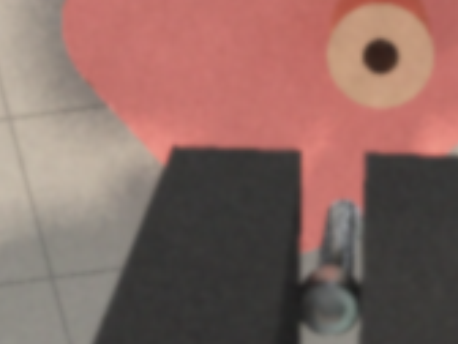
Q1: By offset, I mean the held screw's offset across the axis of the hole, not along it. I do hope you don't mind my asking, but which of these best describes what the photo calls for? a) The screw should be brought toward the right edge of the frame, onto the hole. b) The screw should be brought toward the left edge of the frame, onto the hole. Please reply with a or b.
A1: a
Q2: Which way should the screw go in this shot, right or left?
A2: It should go right.
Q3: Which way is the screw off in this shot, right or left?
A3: It's off to the left.
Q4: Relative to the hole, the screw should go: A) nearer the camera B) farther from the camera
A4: A
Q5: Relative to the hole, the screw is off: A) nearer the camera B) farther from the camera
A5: B
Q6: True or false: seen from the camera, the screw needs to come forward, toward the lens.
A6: True
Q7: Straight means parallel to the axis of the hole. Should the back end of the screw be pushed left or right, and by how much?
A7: Right, 2°
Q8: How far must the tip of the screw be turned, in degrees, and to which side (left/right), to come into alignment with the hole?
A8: 2 degrees, left
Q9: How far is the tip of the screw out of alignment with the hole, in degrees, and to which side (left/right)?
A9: 2 degrees, right
